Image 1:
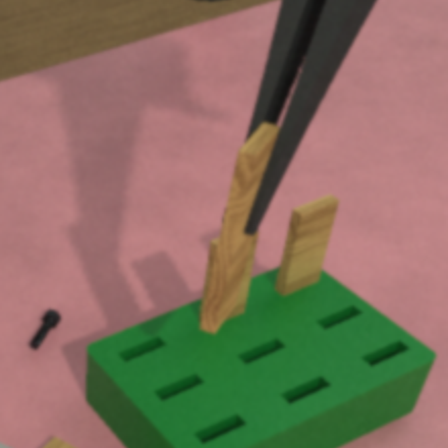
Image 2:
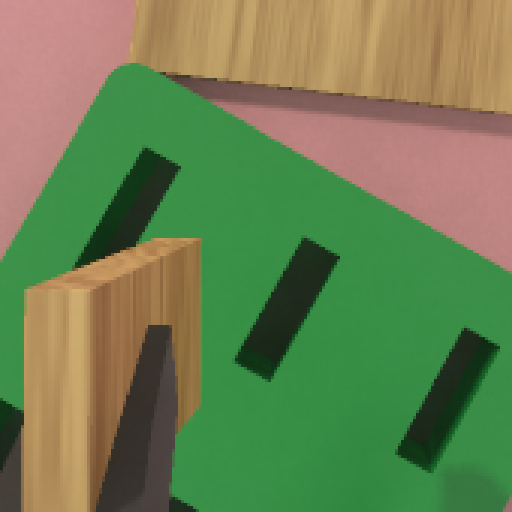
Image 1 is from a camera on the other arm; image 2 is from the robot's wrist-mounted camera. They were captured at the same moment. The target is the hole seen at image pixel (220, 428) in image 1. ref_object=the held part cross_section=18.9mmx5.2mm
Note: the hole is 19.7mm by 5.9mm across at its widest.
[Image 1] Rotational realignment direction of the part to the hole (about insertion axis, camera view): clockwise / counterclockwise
clockwise
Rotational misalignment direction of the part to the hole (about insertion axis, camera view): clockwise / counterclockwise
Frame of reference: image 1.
counterclockwise
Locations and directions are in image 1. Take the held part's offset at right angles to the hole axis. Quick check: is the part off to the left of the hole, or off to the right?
It's off to the left.
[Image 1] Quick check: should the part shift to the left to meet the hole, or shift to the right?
It should shift to the right.
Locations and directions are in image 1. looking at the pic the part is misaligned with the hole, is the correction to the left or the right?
to the right
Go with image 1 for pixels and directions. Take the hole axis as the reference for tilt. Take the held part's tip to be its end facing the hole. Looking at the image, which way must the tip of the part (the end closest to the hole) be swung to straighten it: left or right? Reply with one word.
right
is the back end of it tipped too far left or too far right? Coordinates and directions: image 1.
right
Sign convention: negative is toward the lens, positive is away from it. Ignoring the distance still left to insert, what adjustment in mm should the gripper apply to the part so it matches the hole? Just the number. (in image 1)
-13.9
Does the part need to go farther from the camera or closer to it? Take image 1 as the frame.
Closer to the camera, by 13.9 mm.
